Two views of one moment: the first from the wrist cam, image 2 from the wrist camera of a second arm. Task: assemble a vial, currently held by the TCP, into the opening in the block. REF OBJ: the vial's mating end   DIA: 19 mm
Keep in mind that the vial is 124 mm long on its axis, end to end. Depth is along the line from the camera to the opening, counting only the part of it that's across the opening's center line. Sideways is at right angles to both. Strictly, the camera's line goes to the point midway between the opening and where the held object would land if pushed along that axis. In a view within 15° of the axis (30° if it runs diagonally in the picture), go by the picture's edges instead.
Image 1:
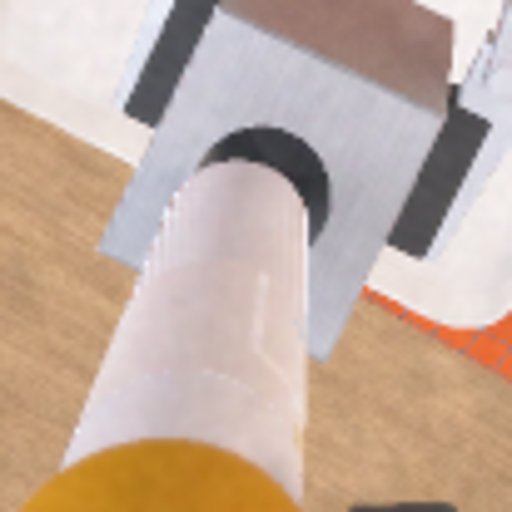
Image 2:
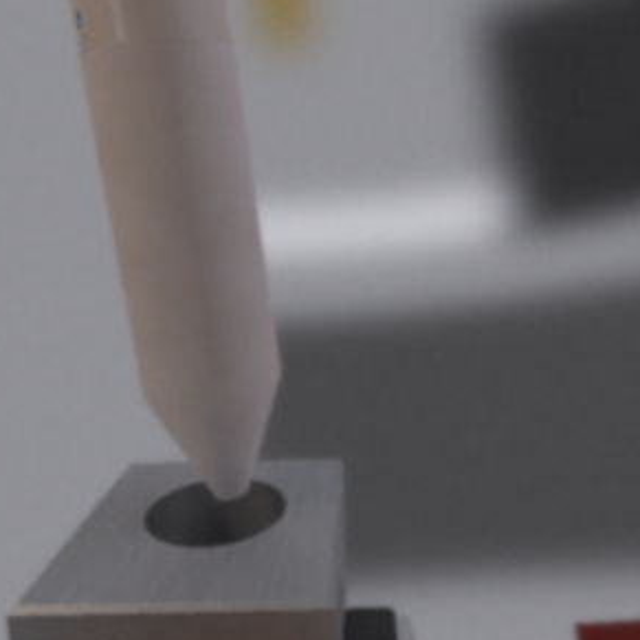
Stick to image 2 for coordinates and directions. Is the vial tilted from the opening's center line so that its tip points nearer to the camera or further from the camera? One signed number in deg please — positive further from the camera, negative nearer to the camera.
2
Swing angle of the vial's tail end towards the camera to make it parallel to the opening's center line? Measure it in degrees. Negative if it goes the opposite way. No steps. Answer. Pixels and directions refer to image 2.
-2
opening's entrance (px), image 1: (260, 196)
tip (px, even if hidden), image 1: (242, 201)
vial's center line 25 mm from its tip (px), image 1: (231, 251)
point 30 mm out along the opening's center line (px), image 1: (224, 259)
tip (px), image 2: (231, 491)
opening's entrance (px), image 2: (216, 509)
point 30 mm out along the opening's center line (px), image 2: (205, 305)
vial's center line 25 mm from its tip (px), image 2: (204, 327)
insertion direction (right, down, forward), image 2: [0.02, 0.99, 0.15]
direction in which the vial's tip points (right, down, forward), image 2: [0.11, 0.97, 0.20]
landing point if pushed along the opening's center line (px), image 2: (232, 505)
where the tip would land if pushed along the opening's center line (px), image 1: (244, 197)
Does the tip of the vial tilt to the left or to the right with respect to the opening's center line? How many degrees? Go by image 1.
5° left
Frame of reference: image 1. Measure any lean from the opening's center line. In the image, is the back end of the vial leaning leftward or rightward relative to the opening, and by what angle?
Rightward, 5°
